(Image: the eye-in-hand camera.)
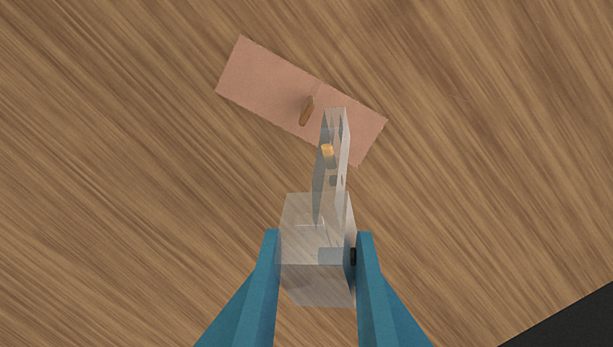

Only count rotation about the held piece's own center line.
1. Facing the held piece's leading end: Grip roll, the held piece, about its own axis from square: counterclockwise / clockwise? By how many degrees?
clockwise, 12 deg
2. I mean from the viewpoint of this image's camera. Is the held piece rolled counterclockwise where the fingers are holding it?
yes
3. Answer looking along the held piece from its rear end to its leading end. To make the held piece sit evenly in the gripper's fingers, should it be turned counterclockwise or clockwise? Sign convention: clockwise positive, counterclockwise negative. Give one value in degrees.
12
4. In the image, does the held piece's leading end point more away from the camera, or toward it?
away
